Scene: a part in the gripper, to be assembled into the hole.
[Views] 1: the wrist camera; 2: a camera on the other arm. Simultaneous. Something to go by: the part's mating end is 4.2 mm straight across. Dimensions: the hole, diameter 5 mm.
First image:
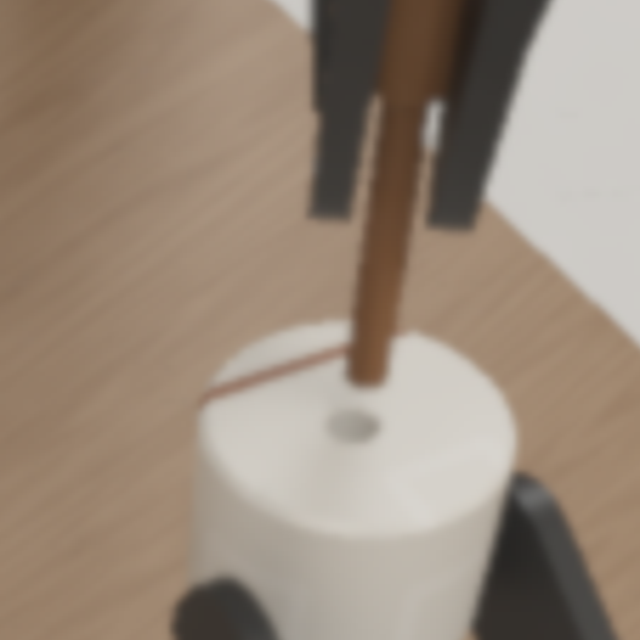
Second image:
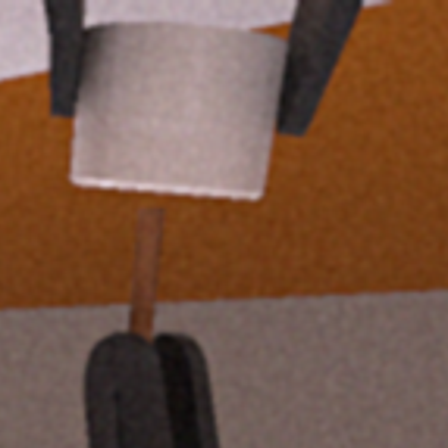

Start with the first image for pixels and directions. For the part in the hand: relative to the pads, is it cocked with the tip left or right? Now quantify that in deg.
Right, 1 deg
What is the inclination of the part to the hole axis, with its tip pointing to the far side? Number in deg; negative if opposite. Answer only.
1
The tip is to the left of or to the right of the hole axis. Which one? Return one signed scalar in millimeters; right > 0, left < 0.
0.5
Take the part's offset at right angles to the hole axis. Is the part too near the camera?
No
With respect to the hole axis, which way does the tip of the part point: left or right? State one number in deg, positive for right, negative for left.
1
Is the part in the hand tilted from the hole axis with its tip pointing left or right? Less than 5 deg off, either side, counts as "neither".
neither
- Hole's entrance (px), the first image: (352, 423)
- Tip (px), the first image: (365, 377)
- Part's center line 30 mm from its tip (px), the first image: (415, 38)
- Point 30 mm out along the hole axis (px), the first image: (407, 91)
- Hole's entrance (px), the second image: (170, 191)
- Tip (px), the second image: (151, 208)
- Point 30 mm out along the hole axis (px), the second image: (144, 391)
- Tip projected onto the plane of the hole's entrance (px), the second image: (154, 190)
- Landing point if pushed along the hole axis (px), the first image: (361, 402)
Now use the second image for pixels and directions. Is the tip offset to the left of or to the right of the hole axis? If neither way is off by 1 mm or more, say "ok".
Left
